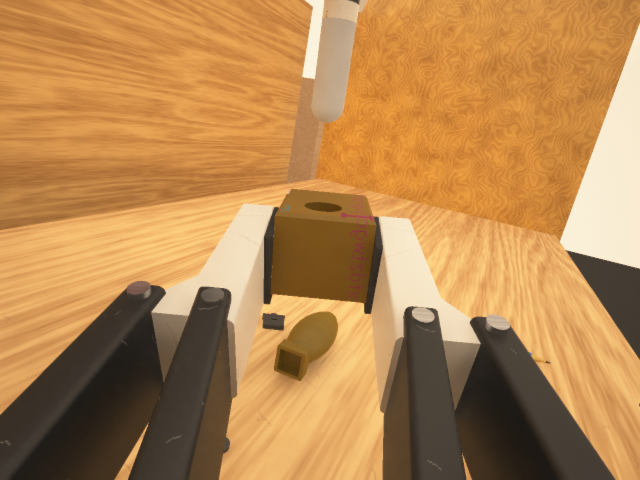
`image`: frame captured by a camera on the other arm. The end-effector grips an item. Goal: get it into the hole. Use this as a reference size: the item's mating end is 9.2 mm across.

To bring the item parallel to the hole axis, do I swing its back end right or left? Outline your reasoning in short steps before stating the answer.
Tip at (325, 122)
30 mm back along its center line: (341, 5)
If it were straight, that would be at (335, 4)
The difference has a component of 5.5 px right
At about 3.79 px/mm, that's 5.5 / 3.79 = 1.5 mm
Its back end leans asin(1.5 / 30) = 3° that way, so its tip points left
Answer: left

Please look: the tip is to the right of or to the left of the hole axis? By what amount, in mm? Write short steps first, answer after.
Tip at (325, 122), hole at (323, 206)
Gap along the axis ≈ 24.5 mm
Pushed straight in, it lands at (318, 205)
Its miss has a component of 5.1 px left
Scale that way ≈ 3.28 px/mm
Offset = 5.1 / 3.28 = 1.6 mm
Answer: 1.6 mm left

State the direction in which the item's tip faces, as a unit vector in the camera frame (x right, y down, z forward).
[-0.13, 0.94, 0.31]

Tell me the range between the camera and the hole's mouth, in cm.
12.3 cm

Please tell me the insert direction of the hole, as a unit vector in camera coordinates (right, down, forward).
[-0.09, 0.94, 0.32]
